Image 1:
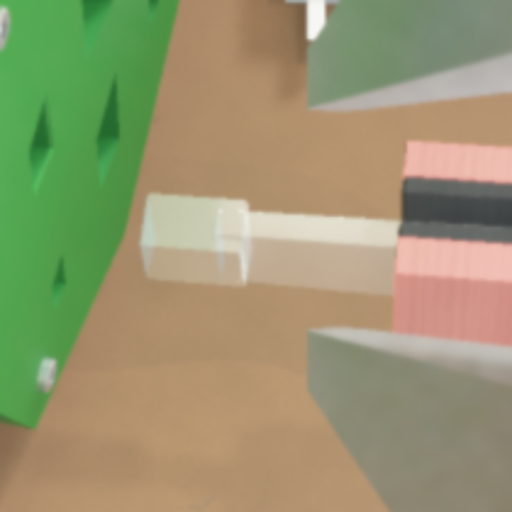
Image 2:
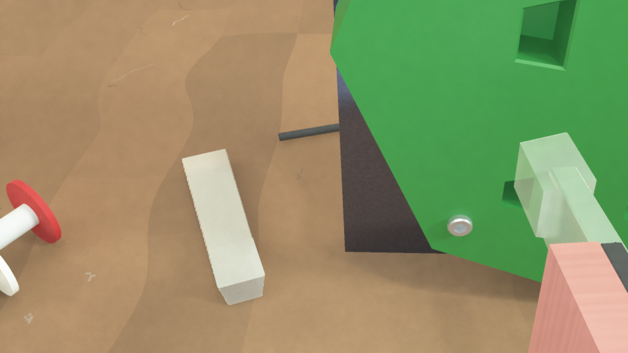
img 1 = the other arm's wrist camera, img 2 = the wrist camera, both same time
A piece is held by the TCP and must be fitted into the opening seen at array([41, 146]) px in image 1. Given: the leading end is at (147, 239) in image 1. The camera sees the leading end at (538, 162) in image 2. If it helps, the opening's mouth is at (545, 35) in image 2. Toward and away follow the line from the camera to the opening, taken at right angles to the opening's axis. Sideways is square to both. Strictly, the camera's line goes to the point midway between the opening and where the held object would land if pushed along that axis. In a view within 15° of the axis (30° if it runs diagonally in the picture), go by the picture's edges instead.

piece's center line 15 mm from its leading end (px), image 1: (276, 249)
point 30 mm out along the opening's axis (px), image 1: (306, 200)
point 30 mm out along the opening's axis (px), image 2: (597, 170)
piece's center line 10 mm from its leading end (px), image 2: (560, 206)
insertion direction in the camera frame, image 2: [0.08, -0.64, 0.76]
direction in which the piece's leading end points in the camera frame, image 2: [-0.01, -0.58, 0.82]
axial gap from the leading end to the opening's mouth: 0.0120 m
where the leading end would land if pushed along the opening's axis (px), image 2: (524, 113)
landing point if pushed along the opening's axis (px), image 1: (47, 218)
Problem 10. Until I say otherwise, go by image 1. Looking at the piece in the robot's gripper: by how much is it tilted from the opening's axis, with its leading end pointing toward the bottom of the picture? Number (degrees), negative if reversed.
7
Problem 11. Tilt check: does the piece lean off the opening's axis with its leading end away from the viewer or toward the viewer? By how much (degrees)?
1° away
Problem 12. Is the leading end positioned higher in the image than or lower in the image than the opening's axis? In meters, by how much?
0.0079 m lower
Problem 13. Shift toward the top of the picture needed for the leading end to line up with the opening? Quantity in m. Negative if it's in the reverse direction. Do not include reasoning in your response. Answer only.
0.0079
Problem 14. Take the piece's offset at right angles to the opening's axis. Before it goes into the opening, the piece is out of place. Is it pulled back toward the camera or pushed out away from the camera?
Pushed out
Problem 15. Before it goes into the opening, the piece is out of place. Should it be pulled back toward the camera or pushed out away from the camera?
Pulled back
